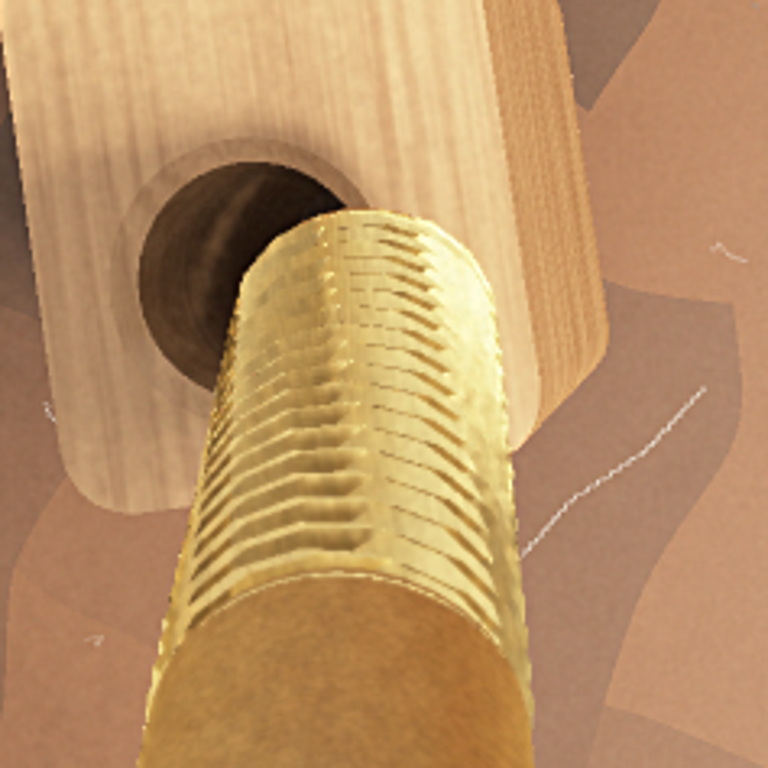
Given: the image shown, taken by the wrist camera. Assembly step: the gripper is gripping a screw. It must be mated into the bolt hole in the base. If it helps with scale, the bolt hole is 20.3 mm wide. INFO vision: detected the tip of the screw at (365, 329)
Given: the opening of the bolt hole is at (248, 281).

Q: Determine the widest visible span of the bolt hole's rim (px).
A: 241 px
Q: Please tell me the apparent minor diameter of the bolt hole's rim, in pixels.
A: 234 px
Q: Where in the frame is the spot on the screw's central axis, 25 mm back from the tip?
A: (356, 473)
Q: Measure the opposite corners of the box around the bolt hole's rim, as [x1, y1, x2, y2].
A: [131, 161, 367, 402]
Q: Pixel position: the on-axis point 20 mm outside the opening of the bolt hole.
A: (190, 292)
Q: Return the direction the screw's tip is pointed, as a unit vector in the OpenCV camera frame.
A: [-0.01, -0.28, 0.96]
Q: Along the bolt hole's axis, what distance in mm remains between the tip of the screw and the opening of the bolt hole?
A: Unclear when looking along the axis: probably 18 to 39 mm. A look from the side would settle it.
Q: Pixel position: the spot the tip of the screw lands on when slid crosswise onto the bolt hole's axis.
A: (180, 294)
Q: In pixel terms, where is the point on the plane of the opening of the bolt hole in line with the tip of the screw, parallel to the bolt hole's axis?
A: (412, 312)
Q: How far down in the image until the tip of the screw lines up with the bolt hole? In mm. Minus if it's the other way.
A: -2.5
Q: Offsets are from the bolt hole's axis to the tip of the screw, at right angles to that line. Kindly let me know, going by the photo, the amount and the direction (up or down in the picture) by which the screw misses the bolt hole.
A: Down, 2.5 mm
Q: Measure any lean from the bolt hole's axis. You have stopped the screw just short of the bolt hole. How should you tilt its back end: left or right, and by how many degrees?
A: Left, 8°
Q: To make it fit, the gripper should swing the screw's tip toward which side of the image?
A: Right
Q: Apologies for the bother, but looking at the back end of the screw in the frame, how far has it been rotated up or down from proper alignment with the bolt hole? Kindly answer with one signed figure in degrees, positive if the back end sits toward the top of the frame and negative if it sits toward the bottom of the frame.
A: -18°
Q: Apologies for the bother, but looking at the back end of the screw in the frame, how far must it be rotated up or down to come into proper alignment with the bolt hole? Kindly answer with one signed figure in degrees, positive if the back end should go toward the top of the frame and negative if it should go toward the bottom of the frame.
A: +18°
